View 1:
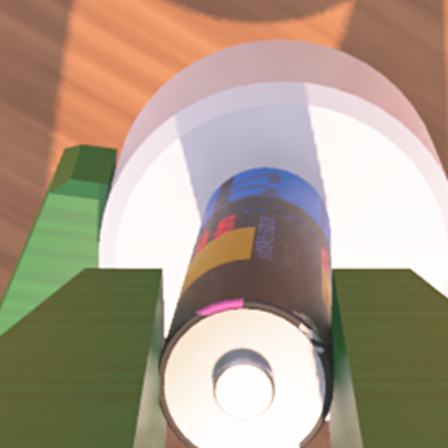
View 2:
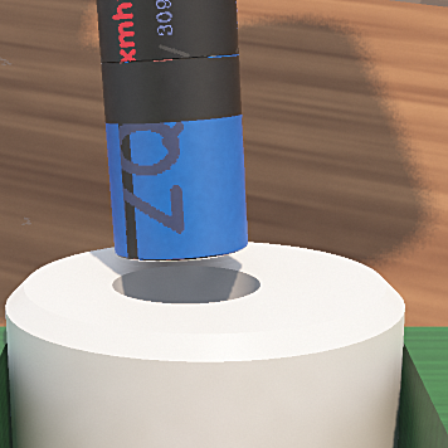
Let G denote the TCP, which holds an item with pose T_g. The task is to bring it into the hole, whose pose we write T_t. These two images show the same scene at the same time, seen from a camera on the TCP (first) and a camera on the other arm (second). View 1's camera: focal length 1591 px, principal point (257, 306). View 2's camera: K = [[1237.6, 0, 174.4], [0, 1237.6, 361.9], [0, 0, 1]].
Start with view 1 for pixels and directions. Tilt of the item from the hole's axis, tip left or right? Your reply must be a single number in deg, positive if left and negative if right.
-2
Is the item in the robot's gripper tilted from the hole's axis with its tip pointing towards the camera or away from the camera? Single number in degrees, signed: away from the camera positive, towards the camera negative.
5
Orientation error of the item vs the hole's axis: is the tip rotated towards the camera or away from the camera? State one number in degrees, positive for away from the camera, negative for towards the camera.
5
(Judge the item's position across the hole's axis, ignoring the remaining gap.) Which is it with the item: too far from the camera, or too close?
Too close to the camera, 6 mm.
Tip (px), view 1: (266, 230)
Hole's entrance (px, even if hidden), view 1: (263, 273)
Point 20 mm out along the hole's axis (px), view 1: (265, 343)
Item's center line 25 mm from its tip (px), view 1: (257, 296)
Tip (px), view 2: (181, 251)
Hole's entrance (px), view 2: (186, 283)
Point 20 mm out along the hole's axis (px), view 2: (185, 86)
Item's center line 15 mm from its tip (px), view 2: (172, 108)
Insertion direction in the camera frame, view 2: [0.01, 0.95, 0.32]
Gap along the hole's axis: 2 mm
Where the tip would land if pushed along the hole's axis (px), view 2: (181, 269)
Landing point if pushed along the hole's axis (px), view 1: (266, 224)
